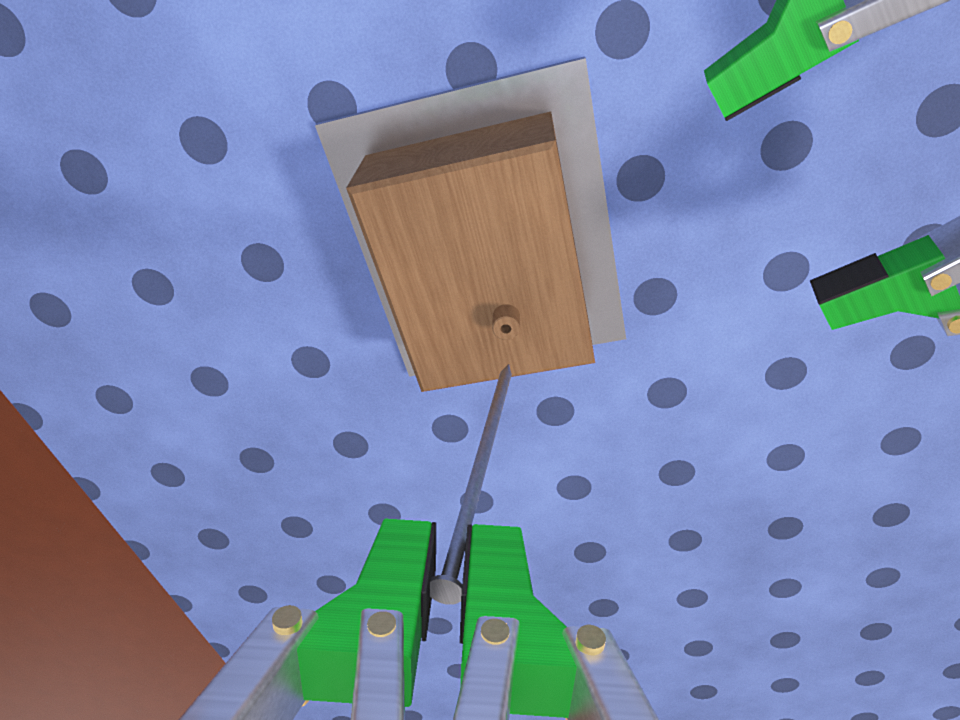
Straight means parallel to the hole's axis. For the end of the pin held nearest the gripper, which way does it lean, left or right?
left
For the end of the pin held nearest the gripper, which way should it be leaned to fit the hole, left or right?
right
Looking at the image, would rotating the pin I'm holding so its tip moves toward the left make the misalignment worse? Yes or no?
No
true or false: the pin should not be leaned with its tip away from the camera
true
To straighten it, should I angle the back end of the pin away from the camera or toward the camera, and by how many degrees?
Away from the camera, 2 degrees
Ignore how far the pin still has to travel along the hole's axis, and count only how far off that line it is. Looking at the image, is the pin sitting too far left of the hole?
No
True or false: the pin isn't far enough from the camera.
True
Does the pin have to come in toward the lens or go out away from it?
out
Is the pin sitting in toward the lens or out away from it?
in
